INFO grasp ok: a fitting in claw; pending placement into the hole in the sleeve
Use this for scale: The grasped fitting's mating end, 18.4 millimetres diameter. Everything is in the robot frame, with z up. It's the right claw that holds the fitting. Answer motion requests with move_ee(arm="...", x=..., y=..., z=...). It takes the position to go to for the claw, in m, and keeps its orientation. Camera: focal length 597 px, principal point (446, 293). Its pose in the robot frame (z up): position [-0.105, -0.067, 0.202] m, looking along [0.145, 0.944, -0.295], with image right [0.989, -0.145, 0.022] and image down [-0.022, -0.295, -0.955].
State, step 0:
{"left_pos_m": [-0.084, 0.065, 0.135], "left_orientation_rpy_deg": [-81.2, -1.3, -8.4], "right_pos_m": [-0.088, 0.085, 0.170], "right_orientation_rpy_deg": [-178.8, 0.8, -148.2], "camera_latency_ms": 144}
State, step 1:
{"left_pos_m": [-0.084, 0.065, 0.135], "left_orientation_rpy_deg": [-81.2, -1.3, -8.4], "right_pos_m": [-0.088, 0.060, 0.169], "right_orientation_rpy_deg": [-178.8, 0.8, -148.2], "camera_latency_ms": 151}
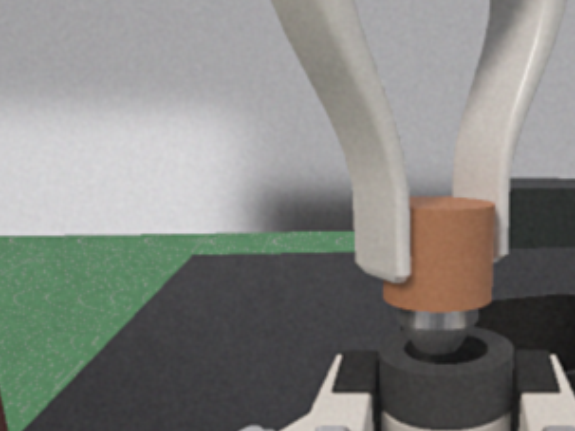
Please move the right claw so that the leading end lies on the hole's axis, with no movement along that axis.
move_ee(arm="right", x=-0.086, y=0.061, z=0.169)
